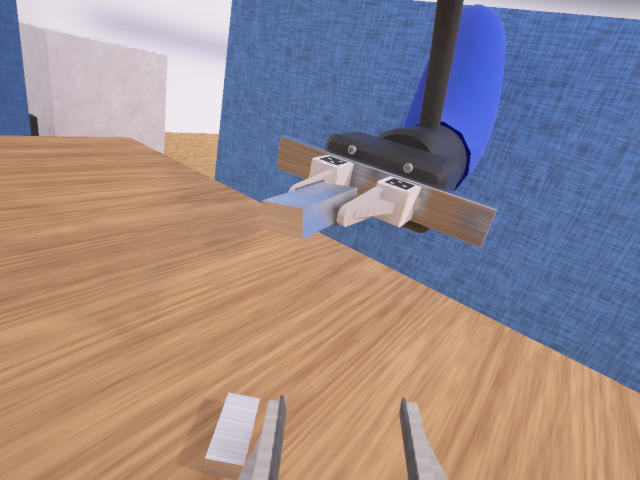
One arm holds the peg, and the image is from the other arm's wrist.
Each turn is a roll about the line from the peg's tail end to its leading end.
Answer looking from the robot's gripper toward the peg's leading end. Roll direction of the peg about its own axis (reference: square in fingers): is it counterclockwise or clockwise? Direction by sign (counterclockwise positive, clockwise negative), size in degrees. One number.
-11
